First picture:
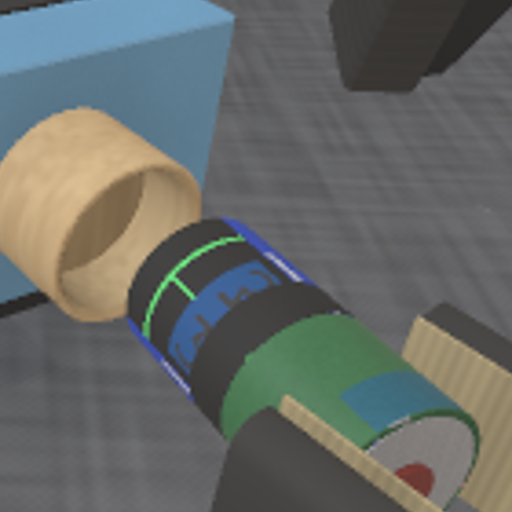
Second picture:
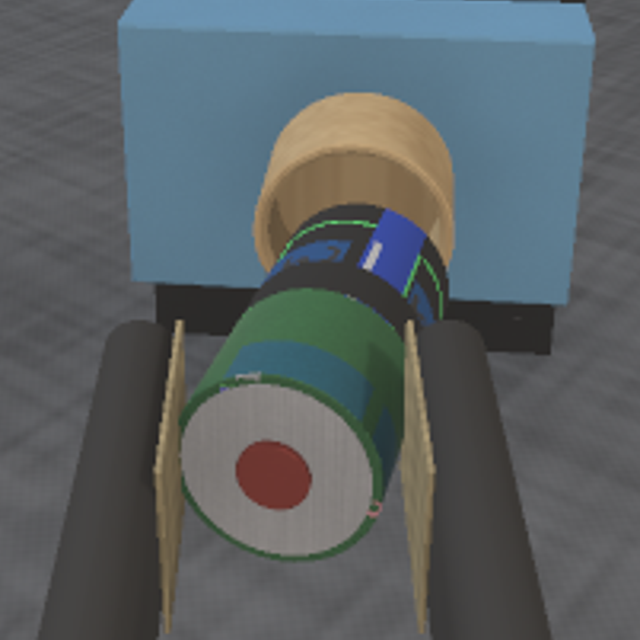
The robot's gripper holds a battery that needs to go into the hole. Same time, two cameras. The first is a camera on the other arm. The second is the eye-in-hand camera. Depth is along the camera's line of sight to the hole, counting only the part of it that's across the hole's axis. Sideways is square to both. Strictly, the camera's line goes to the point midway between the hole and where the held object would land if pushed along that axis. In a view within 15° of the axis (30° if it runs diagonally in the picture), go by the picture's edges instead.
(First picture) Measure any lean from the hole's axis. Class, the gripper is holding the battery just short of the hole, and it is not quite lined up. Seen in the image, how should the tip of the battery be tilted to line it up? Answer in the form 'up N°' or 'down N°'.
down 4°

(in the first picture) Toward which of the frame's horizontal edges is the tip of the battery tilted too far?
Toward the top edge

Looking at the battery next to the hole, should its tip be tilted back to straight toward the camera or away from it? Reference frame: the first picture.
Its tip should be tilted back toward the camera.

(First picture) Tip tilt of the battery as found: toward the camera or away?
As found, the tip is tilted 8° away from the camera.

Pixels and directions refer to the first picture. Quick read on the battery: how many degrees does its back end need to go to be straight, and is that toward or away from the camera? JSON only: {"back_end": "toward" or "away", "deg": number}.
{"back_end": "away", "deg": 8}

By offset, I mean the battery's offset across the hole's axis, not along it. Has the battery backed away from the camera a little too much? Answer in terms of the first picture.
Yes

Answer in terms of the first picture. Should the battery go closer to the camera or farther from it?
Closer

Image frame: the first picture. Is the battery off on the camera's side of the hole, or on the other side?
the other side

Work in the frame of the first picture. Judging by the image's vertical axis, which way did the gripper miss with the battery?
Up

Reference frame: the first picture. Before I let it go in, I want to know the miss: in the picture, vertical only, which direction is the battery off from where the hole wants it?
Up

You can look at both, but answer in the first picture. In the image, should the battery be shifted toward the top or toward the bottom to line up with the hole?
Toward the bottom
